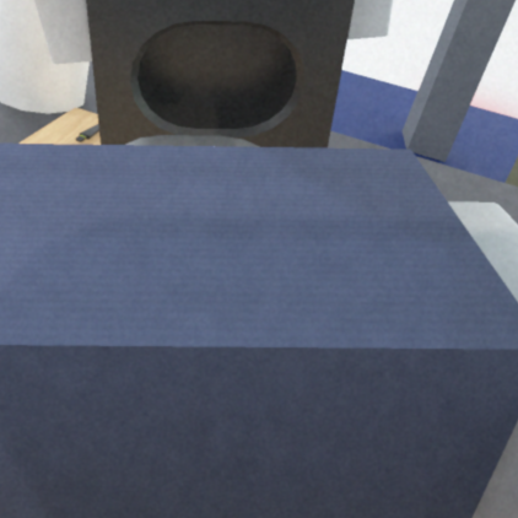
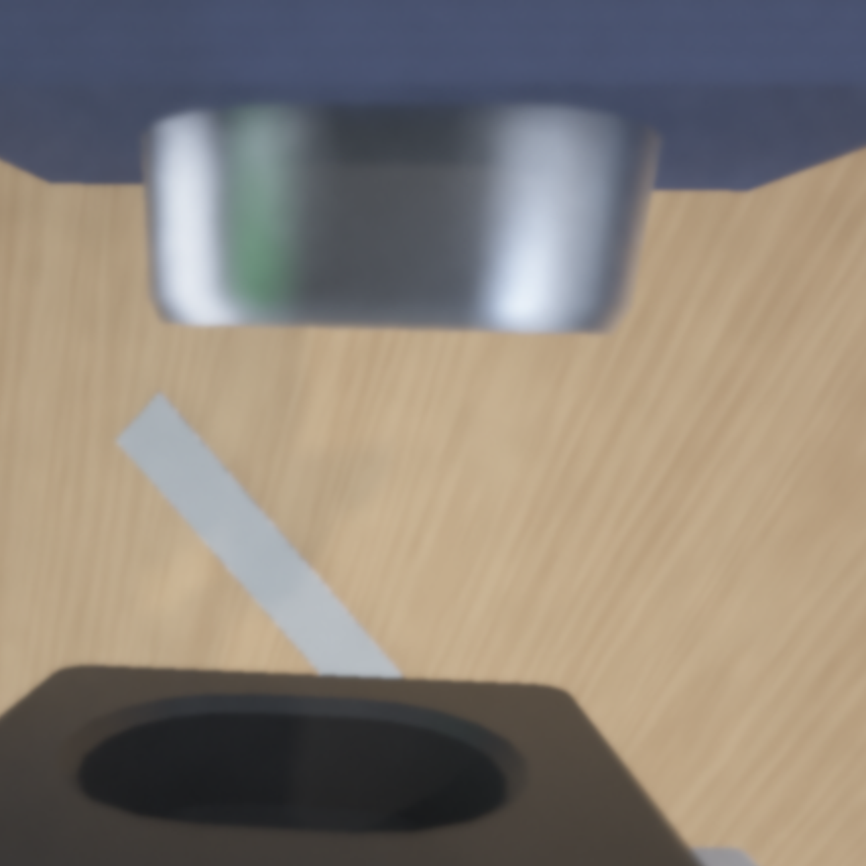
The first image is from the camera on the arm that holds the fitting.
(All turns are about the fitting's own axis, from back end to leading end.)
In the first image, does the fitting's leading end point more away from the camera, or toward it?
away
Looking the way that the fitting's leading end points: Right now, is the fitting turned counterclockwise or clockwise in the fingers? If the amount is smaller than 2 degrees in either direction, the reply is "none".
none
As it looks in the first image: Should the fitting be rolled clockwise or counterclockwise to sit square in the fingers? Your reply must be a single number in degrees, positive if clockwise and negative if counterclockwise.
0.0
